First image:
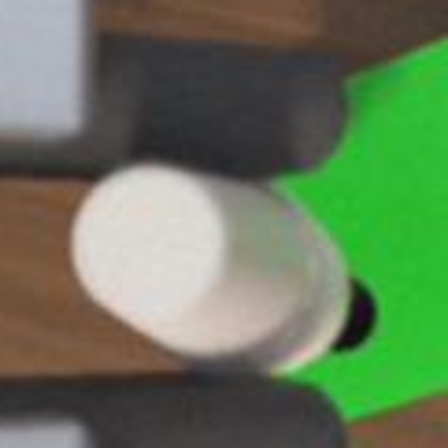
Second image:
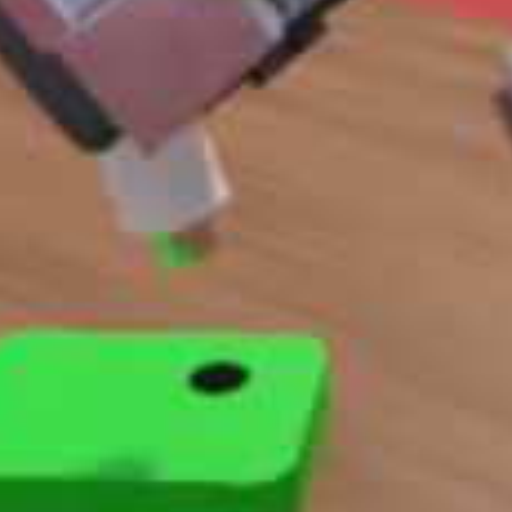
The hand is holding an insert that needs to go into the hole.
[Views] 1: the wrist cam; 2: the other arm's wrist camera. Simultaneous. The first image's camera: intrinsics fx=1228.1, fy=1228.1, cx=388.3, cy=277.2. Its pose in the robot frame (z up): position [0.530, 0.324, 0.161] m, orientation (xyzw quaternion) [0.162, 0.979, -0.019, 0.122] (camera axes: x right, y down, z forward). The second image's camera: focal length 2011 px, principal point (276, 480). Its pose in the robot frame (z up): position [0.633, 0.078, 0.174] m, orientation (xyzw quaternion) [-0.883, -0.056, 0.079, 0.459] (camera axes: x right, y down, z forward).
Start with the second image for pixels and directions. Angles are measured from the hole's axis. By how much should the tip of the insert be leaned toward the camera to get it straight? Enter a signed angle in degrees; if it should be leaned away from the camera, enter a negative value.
-4°
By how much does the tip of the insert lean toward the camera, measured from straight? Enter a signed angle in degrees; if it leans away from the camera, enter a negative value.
4°
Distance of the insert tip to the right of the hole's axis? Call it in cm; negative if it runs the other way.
-0.2
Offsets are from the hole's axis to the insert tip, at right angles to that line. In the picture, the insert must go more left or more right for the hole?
More right
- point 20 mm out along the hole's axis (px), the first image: (282, 319)
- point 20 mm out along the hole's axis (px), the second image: (203, 254)
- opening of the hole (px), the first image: (339, 313)
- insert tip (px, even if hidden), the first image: (278, 294)
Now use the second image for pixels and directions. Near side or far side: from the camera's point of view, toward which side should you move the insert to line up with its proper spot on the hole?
Far side
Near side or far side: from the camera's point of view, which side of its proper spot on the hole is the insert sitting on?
Near side
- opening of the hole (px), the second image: (218, 378)
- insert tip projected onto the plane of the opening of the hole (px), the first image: (341, 292)
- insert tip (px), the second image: (191, 249)
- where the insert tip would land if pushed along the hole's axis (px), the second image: (208, 386)
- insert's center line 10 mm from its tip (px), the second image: (166, 184)
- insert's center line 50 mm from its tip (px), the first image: (175, 254)
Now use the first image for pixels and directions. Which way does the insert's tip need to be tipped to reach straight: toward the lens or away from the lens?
Toward the lens, by 13°.
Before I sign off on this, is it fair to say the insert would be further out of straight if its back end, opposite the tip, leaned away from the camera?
No
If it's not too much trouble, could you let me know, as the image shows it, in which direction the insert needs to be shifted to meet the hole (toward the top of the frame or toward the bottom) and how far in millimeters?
Toward the bottom of the frame, 2 mm
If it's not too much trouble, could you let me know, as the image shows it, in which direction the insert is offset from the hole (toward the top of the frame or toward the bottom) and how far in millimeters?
Toward the top of the frame, 2 mm
